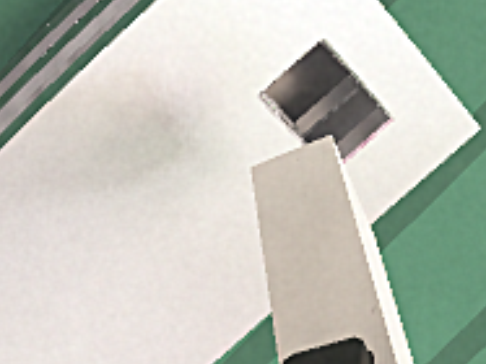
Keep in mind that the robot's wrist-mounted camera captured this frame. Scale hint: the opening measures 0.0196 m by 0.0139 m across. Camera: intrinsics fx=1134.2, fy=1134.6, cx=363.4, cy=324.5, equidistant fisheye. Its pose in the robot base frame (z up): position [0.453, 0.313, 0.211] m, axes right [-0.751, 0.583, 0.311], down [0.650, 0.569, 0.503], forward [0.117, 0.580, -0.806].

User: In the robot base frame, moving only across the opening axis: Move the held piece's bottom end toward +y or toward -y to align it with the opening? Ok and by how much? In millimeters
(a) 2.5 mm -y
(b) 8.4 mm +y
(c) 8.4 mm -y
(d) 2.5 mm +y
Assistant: b

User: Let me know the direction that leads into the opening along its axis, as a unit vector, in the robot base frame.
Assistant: [0.00, 0.00, -1.00]

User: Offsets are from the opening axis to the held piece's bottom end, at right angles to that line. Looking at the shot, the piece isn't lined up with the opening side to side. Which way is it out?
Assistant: Left

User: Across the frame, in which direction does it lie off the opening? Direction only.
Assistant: left

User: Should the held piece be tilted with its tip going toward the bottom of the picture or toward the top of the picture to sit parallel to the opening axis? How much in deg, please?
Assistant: 4 degrees down

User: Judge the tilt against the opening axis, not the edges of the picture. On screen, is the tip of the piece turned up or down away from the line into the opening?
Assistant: up

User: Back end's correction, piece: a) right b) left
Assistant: a

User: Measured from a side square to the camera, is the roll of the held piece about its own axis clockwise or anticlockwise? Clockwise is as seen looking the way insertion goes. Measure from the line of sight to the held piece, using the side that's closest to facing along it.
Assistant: Anticlockwise

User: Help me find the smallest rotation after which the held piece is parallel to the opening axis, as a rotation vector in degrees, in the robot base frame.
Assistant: [-3, -10, 0]

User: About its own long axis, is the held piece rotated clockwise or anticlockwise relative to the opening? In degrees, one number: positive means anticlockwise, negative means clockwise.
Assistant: -17

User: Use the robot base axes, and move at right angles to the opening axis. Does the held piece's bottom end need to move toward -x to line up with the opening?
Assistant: Yes
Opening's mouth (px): (327, 108)
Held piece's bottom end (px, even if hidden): (313, 200)
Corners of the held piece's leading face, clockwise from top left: (255, 166), (328, 137), (368, 232), (299, 259)
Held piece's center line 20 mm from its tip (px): (331, 278)
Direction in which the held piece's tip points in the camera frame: [-0.15, -0.58, 0.80]
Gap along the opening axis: 35.6 mm
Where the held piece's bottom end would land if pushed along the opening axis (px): (254, 112)
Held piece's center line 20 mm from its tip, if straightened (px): (357, 267)
